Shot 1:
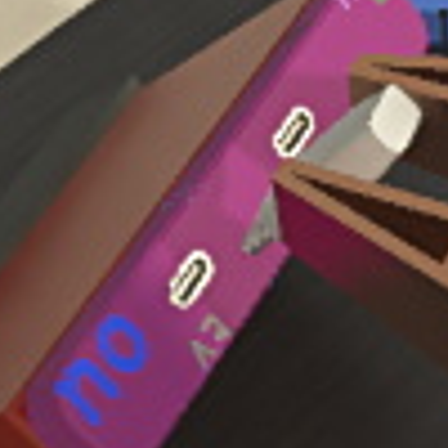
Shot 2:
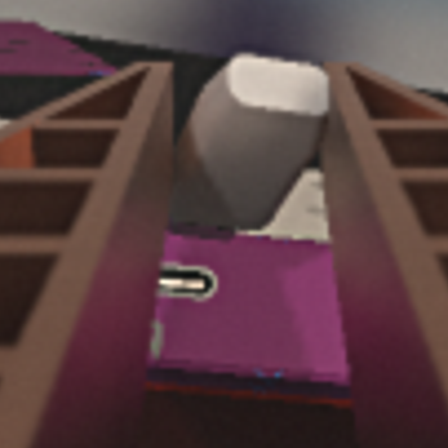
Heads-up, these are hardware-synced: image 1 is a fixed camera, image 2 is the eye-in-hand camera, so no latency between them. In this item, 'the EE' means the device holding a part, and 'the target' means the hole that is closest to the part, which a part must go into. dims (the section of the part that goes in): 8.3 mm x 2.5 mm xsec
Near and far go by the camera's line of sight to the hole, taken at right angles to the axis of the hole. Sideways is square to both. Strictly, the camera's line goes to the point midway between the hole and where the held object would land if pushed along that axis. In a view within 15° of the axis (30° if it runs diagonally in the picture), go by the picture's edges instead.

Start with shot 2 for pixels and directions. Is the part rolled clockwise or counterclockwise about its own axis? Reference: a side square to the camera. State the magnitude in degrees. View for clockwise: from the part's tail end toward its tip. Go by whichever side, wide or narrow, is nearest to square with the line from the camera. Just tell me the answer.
26 degrees counterclockwise

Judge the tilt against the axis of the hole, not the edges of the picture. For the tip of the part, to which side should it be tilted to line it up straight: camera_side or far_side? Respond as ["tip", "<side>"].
["tip", "far_side"]

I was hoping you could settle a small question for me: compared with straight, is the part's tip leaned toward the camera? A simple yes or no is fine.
Yes

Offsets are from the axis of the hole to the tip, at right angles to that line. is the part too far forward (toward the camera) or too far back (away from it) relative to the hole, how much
too far back, 1.1 mm

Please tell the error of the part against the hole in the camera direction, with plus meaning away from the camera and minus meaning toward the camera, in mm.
+1.1 mm

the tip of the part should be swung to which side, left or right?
right
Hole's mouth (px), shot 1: (190, 279)
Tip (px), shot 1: (256, 235)
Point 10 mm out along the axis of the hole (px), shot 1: (235, 255)
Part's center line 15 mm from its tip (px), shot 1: (324, 178)
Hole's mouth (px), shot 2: (177, 280)
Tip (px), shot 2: (199, 229)
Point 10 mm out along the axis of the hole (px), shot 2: (187, 252)
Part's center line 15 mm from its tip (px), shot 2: (236, 162)
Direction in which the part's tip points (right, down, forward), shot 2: [-0.29, 0.65, 0.70]
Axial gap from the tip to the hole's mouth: 15.1 mm
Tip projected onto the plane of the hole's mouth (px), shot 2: (183, 273)
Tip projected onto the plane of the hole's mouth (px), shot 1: (188, 271)
